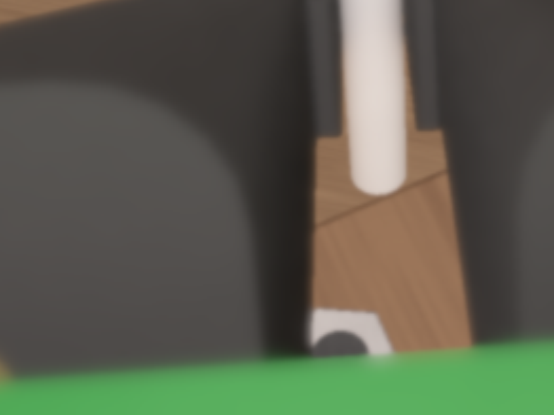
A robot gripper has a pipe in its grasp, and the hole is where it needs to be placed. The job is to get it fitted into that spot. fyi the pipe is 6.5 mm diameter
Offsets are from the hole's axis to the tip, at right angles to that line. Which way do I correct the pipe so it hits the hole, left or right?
left

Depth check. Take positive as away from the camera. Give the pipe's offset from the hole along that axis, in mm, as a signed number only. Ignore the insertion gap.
+10.7

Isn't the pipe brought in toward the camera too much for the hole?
No

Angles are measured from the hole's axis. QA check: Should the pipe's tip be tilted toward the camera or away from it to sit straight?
The tip should be tilted 8° away from the camera.

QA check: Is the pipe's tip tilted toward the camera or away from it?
The tip is tilted 8° toward the camera.
